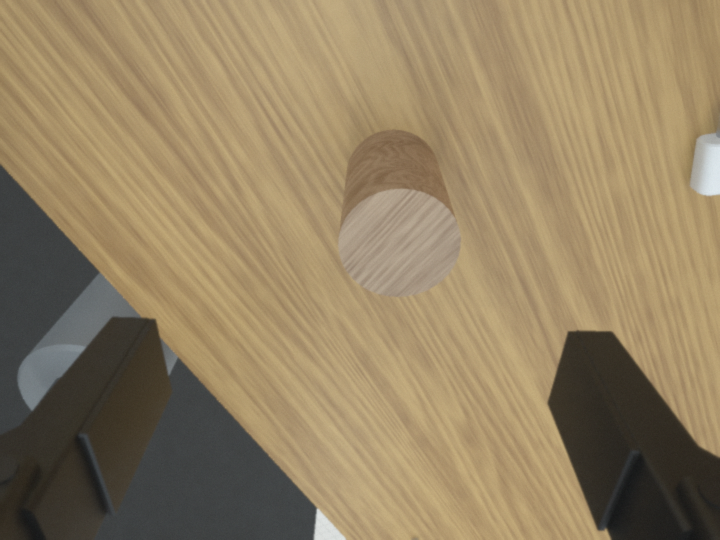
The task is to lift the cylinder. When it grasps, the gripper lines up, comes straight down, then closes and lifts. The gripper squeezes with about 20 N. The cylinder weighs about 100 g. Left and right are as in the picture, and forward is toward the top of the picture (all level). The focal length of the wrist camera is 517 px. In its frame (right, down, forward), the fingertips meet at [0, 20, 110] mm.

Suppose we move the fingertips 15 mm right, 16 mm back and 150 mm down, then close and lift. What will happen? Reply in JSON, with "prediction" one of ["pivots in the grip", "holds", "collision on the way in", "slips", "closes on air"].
{"prediction": "holds"}

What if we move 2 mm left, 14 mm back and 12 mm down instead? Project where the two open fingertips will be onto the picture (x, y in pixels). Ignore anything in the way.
[182, 369] and [520, 380]

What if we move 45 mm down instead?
[219, 252] and [508, 261]
